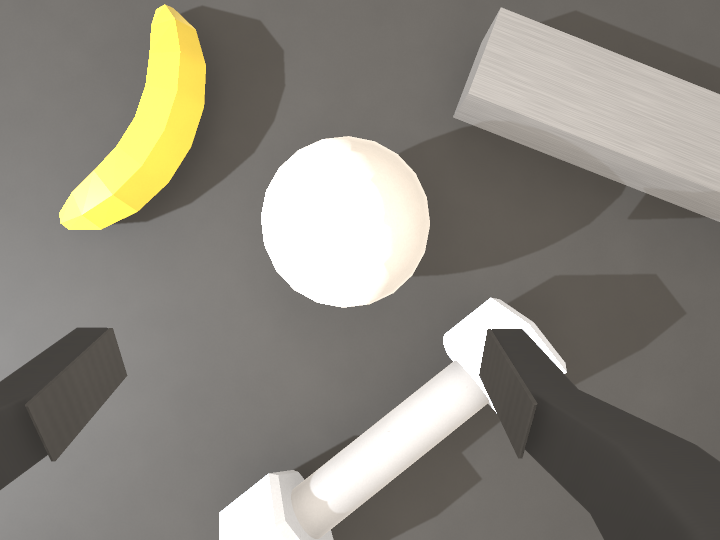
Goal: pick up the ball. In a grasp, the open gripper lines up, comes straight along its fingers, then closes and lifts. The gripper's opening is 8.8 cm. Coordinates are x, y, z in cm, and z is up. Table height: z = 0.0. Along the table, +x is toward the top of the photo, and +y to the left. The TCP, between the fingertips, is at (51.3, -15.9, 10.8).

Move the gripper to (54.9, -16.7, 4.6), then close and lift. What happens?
It's held firmly, and lifts cleanly.
